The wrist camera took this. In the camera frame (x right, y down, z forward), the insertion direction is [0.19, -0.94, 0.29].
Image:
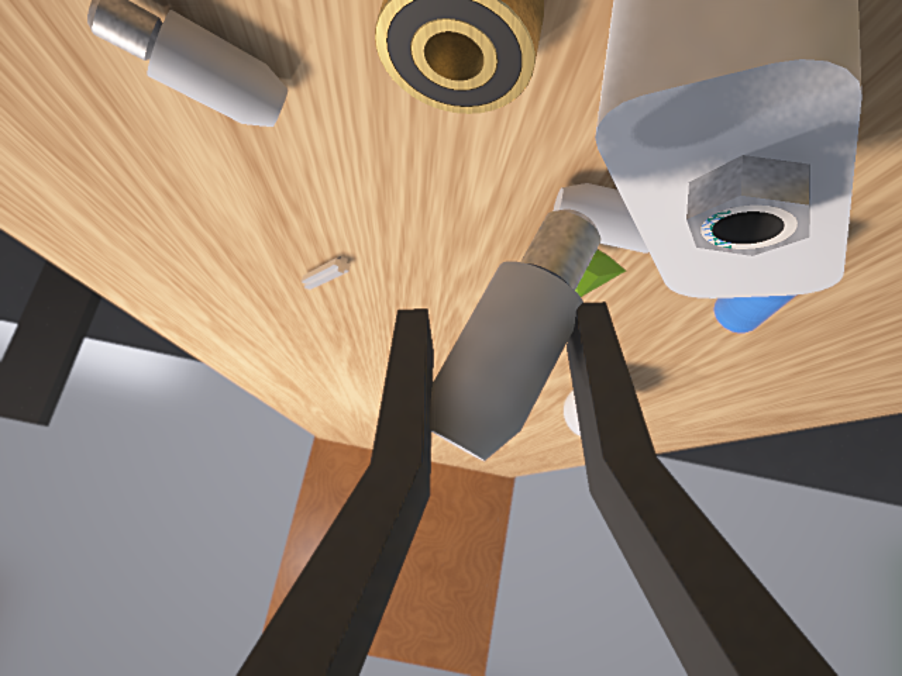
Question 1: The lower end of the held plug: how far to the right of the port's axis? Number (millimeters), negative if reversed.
-27.7
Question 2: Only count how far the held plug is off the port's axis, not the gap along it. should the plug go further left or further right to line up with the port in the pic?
further right
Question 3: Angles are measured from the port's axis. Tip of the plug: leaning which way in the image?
Right
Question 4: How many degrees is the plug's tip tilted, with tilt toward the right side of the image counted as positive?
18°
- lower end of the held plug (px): (576, 222)
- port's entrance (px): (747, 228)
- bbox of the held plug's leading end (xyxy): [557, 209, 596, 235]
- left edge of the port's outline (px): (712, 228)
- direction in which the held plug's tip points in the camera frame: [0.49, -0.85, 0.20]
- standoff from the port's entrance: 3.0 mm
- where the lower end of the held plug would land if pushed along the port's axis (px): (578, 207)
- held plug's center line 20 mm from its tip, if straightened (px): (561, 328)
